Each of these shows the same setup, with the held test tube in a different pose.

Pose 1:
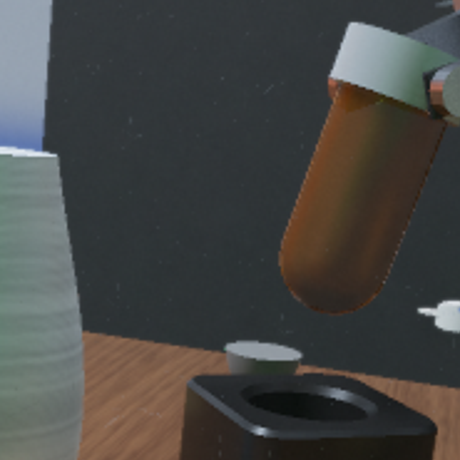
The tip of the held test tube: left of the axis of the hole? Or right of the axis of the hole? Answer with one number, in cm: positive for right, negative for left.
-0.11

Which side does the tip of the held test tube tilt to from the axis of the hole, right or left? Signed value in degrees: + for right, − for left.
-13
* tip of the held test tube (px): (316, 309)
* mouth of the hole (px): (309, 400)
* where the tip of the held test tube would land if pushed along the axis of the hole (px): (305, 395)
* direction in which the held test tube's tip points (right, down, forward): [-0.35, 0.92, 0.20]

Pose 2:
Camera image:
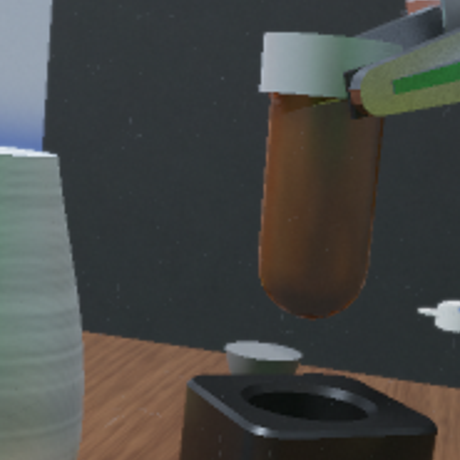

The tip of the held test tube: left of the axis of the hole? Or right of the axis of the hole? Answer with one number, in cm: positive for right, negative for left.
-0.27

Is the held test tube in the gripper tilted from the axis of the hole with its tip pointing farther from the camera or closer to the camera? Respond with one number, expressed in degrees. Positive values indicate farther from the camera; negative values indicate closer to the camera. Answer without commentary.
+1

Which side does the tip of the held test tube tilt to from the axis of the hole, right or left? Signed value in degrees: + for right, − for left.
+2
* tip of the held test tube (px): (308, 316)
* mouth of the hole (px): (309, 400)
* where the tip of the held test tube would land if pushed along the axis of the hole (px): (298, 394)
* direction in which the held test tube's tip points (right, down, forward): [-0.09, 0.97, 0.23]

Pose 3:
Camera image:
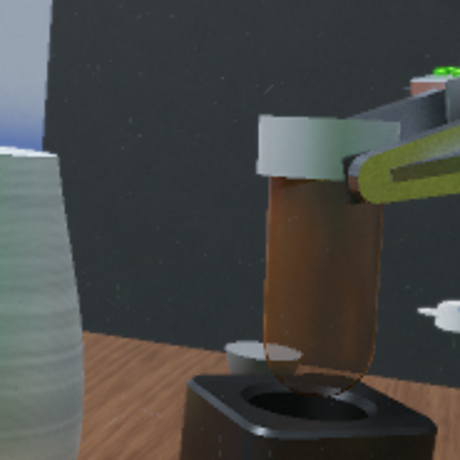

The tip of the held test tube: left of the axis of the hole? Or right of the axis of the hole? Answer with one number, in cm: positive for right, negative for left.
+0.16

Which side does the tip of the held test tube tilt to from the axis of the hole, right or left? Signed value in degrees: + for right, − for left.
+4
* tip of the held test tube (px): (316, 395)
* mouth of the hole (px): (309, 400)
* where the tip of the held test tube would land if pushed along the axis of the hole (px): (315, 403)
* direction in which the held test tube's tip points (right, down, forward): [-0.04, 0.98, 0.21]

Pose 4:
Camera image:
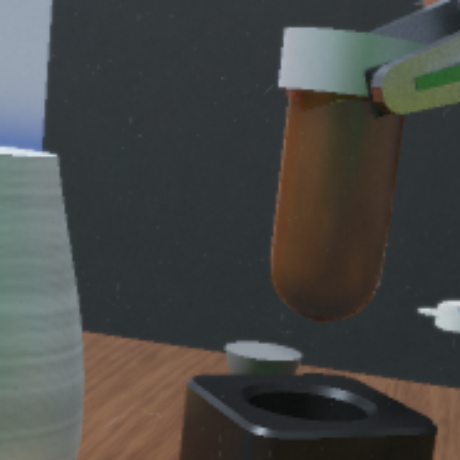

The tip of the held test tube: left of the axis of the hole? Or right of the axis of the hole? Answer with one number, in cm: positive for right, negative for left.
0.00

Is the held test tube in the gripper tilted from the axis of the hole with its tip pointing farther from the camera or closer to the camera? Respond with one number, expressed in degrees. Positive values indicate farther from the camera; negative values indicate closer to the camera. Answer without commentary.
0

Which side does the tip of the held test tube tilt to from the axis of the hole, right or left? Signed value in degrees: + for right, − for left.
0
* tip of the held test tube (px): (319, 319)
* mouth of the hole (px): (309, 400)
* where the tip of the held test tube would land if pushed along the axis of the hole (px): (309, 400)
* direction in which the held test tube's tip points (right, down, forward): [-0.12, 0.97, 0.21]

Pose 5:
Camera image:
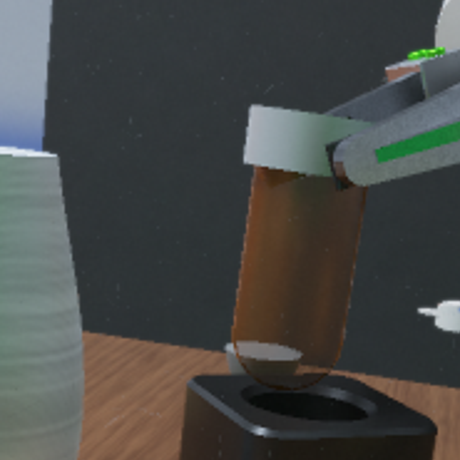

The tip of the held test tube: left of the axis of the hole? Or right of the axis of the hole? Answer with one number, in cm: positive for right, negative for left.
-0.73

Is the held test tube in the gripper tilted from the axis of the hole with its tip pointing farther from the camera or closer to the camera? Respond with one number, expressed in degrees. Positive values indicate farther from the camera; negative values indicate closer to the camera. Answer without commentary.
-1

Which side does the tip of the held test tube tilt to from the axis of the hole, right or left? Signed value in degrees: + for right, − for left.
-1
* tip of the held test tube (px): (280, 387)
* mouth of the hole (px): (309, 400)
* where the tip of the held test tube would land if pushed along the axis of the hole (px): (279, 397)
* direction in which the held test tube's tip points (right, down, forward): [-0.15, 0.97, 0.20]

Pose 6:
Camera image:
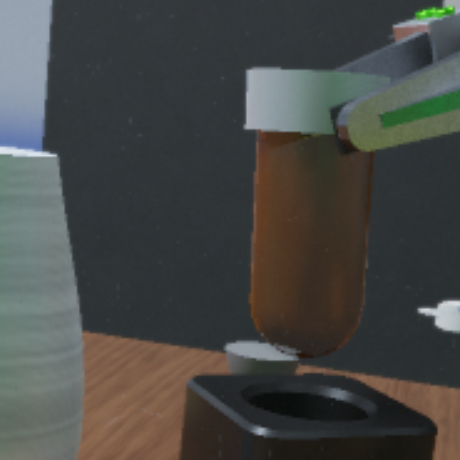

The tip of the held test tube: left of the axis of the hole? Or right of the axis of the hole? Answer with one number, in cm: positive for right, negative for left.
-0.26

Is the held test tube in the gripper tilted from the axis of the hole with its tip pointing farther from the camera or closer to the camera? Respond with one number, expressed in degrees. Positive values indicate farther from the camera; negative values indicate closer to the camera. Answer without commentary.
+1

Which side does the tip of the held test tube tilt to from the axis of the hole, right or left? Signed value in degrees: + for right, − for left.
+4
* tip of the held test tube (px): (304, 355)
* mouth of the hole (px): (309, 400)
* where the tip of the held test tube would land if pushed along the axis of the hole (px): (298, 402)
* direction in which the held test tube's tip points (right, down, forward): [-0.05, 0.97, 0.22]

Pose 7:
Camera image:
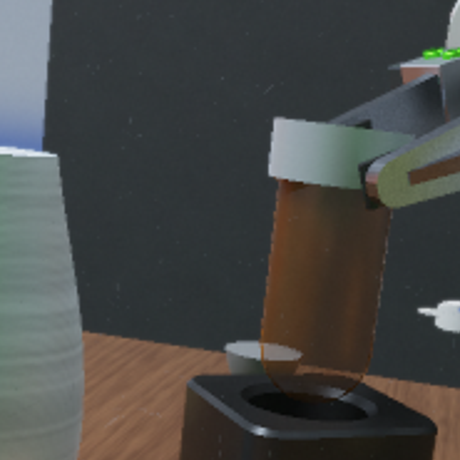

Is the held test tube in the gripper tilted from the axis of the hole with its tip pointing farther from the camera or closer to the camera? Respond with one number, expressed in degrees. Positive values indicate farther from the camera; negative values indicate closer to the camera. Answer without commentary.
0

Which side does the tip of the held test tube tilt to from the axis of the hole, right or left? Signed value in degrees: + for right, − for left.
0
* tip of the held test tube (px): (309, 400)
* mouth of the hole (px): (309, 400)
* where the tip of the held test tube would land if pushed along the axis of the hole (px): (308, 403)
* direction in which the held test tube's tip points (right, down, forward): [-0.12, 0.97, 0.21]

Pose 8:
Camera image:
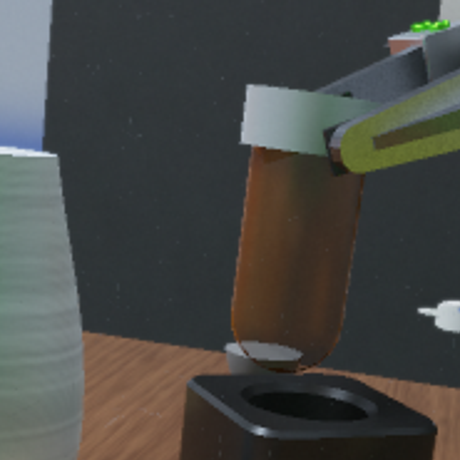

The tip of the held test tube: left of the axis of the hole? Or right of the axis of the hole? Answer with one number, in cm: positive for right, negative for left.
-0.78

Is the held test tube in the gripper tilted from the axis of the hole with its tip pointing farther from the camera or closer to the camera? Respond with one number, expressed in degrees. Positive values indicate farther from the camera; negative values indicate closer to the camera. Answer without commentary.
0

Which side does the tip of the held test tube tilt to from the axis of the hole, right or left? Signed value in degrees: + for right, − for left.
-1
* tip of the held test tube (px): (279, 370)
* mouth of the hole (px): (309, 400)
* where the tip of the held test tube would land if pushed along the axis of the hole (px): (276, 398)
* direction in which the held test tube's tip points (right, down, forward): [-0.14, 0.97, 0.21]
